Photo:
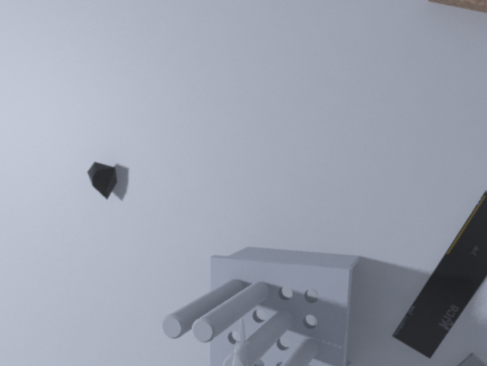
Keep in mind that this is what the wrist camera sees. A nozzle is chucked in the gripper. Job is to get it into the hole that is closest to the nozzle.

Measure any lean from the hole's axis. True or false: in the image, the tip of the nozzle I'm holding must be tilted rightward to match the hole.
True
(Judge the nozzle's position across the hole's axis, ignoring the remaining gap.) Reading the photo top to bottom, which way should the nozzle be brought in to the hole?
Toward the bottom
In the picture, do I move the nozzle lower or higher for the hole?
Move it lower in the picture.
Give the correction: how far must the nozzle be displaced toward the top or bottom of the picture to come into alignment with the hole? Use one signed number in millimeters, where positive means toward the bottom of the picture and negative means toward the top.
+4.2 mm
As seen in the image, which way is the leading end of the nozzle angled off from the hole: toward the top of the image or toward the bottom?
top
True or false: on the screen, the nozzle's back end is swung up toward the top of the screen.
False
